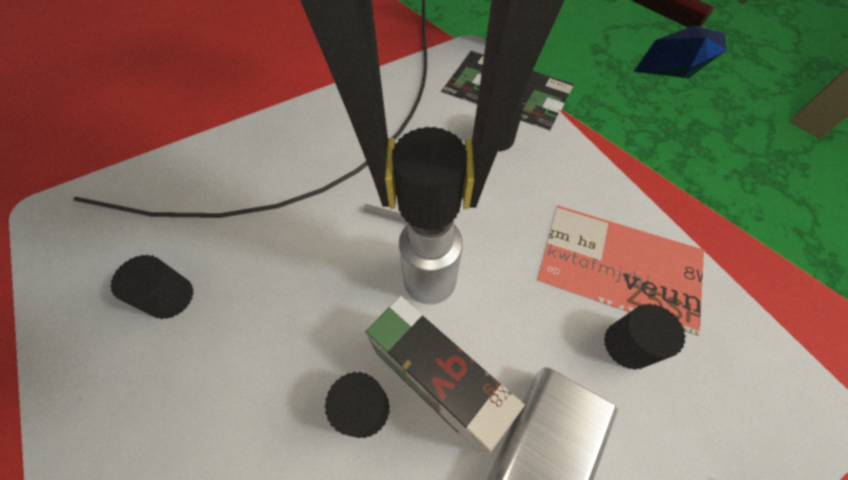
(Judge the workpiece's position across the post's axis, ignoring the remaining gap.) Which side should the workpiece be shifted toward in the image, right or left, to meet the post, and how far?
Right, 0.9 mm
